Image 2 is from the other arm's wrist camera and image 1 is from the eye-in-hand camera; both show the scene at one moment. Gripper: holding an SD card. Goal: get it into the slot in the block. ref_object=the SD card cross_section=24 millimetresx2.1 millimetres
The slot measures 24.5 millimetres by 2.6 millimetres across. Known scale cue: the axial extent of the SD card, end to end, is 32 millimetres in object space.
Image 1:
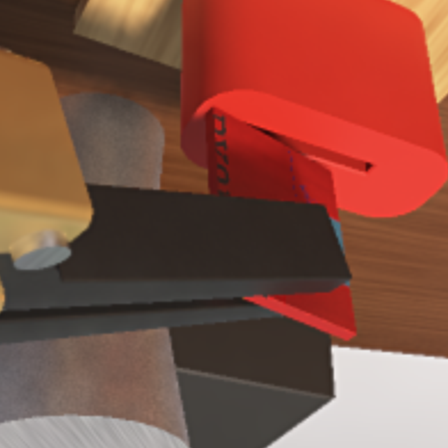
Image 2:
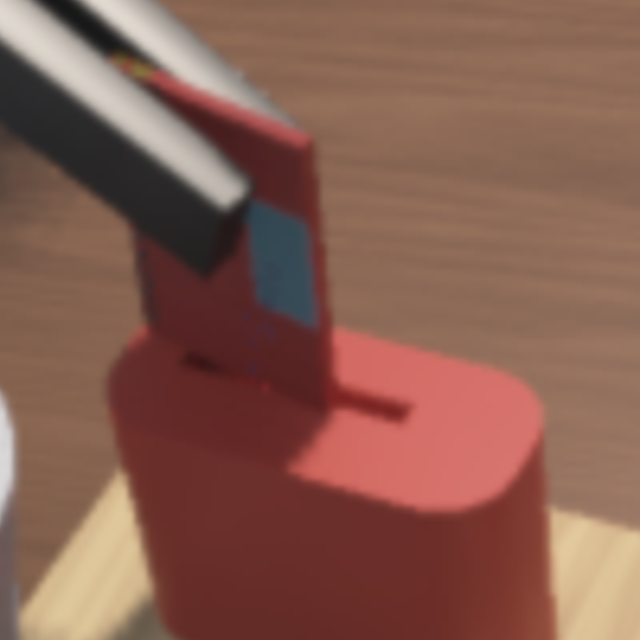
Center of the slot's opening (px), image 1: (305, 149)
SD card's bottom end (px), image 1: (271, 142)
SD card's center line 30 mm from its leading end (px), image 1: (288, 300)
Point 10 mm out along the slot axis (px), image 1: (309, 200)
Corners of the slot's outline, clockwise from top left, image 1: (239, 122), (374, 166), (366, 174), (232, 132)
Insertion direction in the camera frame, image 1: [-0.10, -0.84, 0.53]
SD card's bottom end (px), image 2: (241, 368)
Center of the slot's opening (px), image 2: (297, 384)
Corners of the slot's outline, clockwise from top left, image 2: (195, 347), (412, 405), (401, 422), (183, 363)
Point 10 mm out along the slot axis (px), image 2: (284, 310)
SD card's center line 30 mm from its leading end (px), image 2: (209, 116)
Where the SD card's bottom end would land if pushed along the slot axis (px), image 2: (242, 372)
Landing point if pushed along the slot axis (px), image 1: (271, 140)

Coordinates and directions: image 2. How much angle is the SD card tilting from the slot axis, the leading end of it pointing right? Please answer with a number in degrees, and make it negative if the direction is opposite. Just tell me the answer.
-3

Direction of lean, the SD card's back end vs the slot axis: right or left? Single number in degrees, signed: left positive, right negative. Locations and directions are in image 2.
-3

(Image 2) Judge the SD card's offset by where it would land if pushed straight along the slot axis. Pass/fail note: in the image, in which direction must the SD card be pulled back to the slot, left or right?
Right

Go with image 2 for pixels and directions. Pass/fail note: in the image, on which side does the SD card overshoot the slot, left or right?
Left

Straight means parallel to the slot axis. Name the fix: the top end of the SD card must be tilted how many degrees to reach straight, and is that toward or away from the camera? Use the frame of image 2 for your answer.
5 degrees toward the camera

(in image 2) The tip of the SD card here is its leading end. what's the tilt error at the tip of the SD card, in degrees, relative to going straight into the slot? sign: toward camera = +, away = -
+5°

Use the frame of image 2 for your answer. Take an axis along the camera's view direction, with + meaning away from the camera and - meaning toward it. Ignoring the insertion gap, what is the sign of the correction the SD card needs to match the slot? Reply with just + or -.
-

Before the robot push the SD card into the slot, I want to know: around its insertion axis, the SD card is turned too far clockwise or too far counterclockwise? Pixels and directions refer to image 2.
Too far clockwise

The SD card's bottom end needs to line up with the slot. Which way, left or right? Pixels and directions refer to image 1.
Right

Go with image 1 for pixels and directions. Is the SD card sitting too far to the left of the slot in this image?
Yes

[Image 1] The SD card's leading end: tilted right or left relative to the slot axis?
Left

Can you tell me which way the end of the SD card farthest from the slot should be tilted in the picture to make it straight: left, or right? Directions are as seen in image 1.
Left
